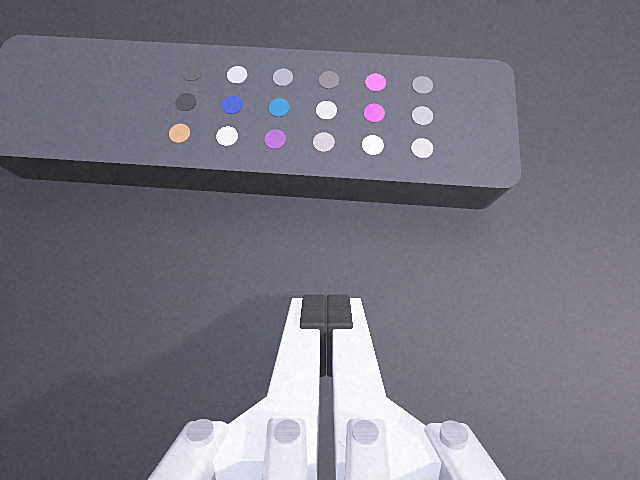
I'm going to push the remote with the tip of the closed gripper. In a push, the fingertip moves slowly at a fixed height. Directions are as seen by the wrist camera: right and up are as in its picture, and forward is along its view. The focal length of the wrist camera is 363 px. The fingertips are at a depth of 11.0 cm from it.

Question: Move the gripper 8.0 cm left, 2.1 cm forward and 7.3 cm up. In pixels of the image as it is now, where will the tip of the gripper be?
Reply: (103, 104)

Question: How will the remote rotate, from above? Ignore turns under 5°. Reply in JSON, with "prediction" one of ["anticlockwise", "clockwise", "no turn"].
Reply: {"prediction": "clockwise"}

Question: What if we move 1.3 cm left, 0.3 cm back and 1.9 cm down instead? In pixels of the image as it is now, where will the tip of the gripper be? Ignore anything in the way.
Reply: (280, 385)
